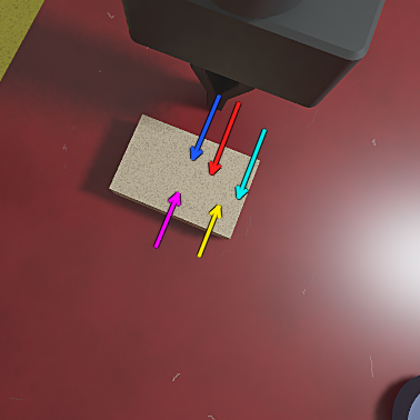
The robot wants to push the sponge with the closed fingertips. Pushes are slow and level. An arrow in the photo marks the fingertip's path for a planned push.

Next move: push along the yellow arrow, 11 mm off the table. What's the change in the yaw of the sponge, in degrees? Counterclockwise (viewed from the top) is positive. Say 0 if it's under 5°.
24

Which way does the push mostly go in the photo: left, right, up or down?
up

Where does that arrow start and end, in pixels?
From [199, 255] to [218, 206]
